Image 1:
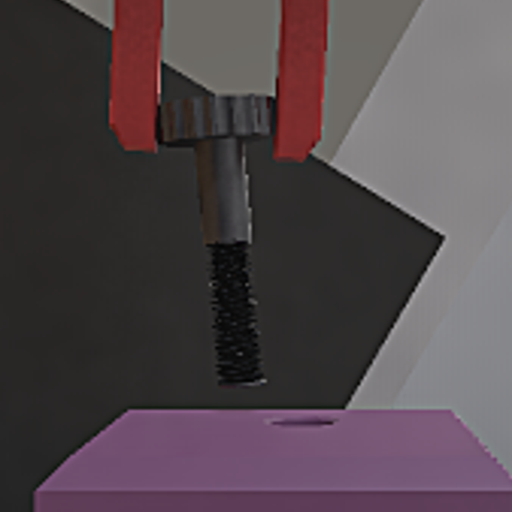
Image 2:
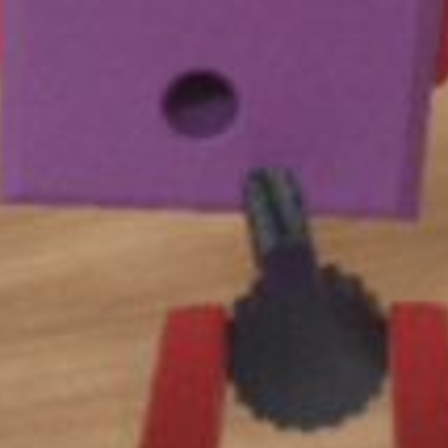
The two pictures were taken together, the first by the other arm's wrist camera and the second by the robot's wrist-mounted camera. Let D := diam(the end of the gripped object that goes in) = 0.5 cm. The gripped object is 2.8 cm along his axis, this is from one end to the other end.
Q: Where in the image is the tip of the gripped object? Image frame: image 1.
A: (241, 384)

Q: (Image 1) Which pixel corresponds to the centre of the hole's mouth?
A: (301, 420)

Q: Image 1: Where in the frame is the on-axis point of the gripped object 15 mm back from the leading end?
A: (227, 236)

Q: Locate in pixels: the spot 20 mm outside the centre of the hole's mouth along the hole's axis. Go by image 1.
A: (301, 212)

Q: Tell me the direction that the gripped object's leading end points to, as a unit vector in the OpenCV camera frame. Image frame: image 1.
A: [0.09, 0.99, 0.12]

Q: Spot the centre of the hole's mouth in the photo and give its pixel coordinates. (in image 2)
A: (201, 107)

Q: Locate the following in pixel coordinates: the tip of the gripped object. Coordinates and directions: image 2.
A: (268, 189)

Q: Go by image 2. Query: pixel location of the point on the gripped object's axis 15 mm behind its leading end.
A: (289, 271)

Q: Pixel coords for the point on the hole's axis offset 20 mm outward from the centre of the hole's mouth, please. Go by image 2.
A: (195, 211)

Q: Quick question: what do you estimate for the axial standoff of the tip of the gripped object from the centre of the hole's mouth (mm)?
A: 2.9 mm

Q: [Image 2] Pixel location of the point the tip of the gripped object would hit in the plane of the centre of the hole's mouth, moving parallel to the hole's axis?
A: (268, 174)

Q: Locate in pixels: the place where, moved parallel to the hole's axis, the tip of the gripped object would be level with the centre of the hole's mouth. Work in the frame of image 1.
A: (241, 412)

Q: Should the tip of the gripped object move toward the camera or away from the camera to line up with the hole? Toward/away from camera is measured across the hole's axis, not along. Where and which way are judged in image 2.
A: toward

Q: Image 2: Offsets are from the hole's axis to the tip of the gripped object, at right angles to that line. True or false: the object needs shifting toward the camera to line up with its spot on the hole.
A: True

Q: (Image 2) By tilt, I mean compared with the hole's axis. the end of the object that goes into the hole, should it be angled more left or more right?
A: right

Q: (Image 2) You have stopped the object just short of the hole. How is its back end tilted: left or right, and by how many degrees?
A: Right, 5°

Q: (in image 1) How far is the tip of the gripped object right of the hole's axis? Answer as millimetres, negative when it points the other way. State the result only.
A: -5.9

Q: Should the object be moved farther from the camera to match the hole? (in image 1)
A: No

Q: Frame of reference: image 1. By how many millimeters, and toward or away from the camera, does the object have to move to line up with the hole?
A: 6.4 mm toward the camera.
